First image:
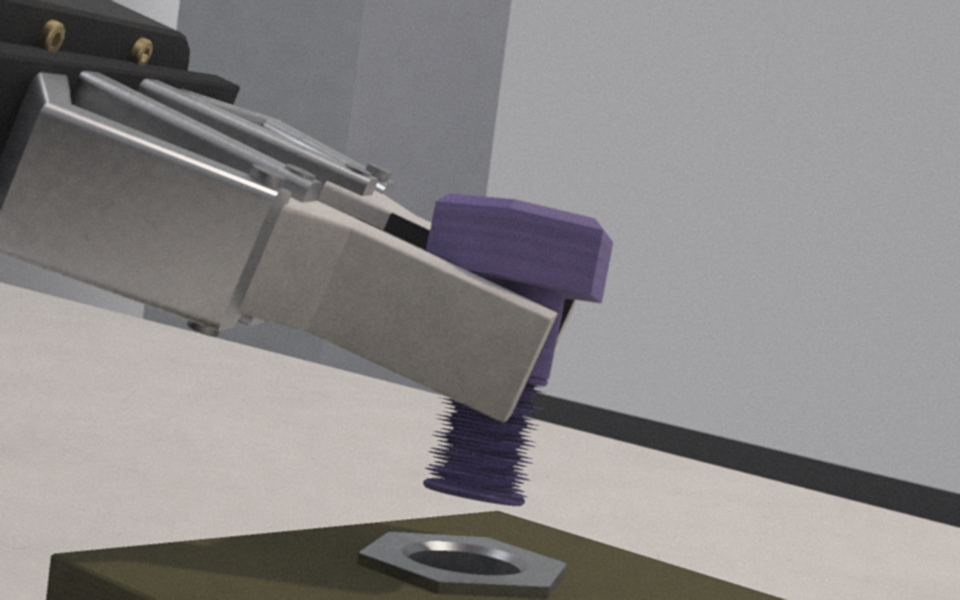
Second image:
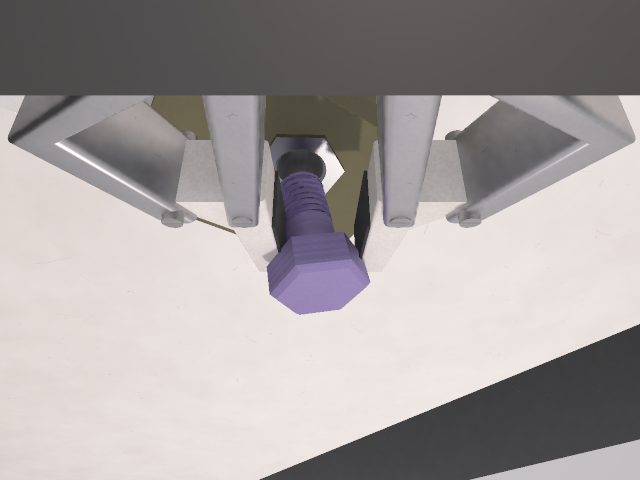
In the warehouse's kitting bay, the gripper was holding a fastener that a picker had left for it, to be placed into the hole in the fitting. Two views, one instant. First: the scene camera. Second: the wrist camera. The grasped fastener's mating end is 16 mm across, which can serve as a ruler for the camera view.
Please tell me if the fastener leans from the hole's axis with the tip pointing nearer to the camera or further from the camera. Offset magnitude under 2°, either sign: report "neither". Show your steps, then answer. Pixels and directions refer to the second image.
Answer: If it were straight, the fastener would be seen about 41° from end-on
It's seen about 44° from end-on
Its tail end leans 44 - 41 = 3° further from the camera, so its tip points nearer to the camera
So: Nearer
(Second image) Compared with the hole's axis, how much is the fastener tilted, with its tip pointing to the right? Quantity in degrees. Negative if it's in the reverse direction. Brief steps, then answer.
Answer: Tip at (300, 187)
30 mm back along its center line: (314, 256)
If it were straight, that would be at (301, 254)
The difference has a component of 12.8 px to the right
At about 3.37 px/mm, that's 12.8 / 3.37 = 3.8 mm
Its tail end leans asin(3.8 / 30) = 7° that way, so its tip points to the left
So: -7
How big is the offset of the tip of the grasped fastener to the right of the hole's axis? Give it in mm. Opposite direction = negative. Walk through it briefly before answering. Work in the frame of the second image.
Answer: Tip at (300, 187), hole at (300, 171)
Gap along the axis ≈ 9.3 mm
Pushed straight in, it lands at (300, 171)
Its miss has a component of 0.2 px to the left
Scale that way ≈ 2.75 px/mm
Offset = 0.2 / 2.75 = 0.1 mm
So: -0.1
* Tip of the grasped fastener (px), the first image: (473, 496)
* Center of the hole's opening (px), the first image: (465, 557)
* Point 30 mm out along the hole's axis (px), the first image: (491, 357)
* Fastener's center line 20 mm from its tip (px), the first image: (499, 363)
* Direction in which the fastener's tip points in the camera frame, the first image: [-0.19, 0.98, -0.05]
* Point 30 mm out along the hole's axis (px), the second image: (301, 231)
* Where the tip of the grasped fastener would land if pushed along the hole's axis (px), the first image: (465, 558)
